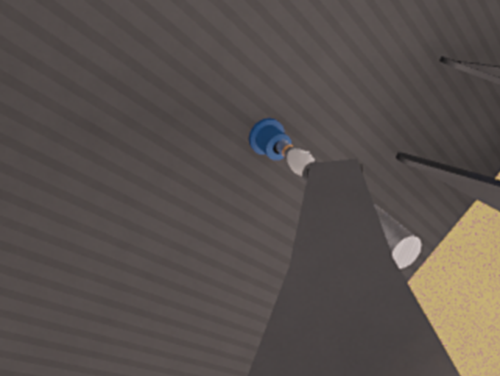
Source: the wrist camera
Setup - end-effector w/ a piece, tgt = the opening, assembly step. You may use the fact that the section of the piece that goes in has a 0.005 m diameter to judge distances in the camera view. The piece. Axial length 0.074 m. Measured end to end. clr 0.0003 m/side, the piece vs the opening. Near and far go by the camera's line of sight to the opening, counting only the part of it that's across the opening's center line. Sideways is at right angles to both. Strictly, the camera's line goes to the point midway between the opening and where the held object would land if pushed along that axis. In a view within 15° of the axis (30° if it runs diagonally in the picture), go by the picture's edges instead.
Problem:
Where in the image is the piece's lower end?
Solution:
(282, 145)
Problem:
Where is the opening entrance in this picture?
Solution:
(279, 147)
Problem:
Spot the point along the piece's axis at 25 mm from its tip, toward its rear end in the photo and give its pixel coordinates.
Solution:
(314, 174)
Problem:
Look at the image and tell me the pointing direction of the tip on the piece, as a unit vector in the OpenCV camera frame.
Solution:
[-0.47, -0.45, 0.76]
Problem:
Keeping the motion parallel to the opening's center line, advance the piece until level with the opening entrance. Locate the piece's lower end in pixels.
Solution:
(279, 143)
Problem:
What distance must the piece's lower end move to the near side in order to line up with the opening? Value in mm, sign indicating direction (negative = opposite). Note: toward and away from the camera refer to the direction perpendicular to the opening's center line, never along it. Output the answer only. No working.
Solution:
-1.2
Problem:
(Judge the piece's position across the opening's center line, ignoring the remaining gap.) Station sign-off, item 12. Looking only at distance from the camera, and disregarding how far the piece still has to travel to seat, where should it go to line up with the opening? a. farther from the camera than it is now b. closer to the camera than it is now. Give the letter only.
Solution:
a
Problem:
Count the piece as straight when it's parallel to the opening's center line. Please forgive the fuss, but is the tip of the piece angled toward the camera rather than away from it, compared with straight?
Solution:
No
